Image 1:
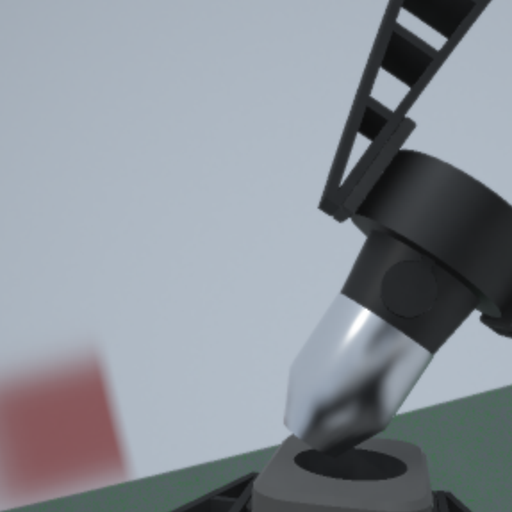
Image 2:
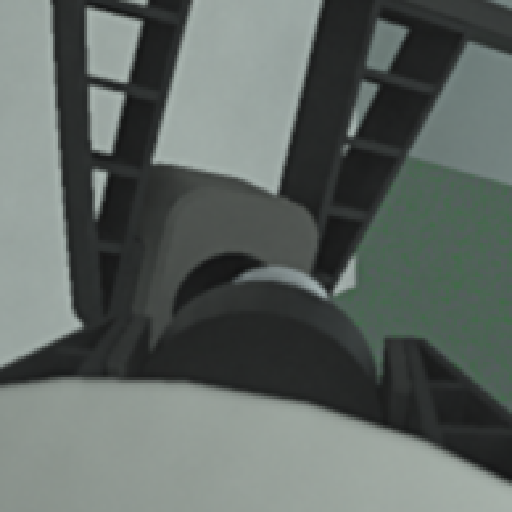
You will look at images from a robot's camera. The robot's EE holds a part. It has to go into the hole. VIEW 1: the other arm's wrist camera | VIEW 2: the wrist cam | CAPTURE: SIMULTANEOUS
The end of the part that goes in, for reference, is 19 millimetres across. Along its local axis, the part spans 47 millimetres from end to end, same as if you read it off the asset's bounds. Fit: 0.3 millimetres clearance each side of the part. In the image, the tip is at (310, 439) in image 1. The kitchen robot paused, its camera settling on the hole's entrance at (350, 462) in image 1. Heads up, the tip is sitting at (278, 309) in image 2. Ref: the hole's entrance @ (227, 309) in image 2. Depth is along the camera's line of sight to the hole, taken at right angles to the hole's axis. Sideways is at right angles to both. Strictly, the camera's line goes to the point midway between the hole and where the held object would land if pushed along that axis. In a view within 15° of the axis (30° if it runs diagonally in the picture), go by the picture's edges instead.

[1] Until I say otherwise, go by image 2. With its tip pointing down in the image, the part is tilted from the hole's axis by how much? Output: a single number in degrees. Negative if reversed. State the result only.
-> -17
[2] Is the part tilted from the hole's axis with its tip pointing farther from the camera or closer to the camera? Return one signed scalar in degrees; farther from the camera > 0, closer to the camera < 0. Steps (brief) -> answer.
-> Tip at (278, 309)
30 mm back along its center line: (265, 377)
If it were straight, that would be at (373, 374)
The difference has a component of 68.6 px closer to the camera
At about 5.94 px/mm, that's 68.6 / 5.94 = 11.5 mm
Its tail end leans asin(11.5 / 30) = 23° that way, so its tip points farther from the camera
So: 23
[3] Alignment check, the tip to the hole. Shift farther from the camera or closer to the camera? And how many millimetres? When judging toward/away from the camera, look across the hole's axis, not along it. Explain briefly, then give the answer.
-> Image 2: tip at (278, 309), hole at (227, 309)
Image 1: tip at (310, 439), hole at (350, 462)
Let g be the gap along the axis, d the offset away from image 2's camera, and s the offset downward in image 2
s ≈ -5.0 mm
In image 2 it looks 6.5 mm out along the axis: 0.49 g + 0.87 d + 0.03 s = 6.5
In image 1 it looks 3.3 mm out along the axis: 0.96 g + 0.13 d + 0.25 s = 3.3
Solving: g = 4.0 mm, d = 5.4 mm
So: 5.4 mm closer
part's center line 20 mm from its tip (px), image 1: (376, 339)
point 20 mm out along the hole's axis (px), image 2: (280, 350)
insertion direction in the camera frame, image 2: [-0.47, -0.17, 0.87]
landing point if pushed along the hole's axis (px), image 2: (268, 301)
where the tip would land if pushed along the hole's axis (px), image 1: (308, 461)
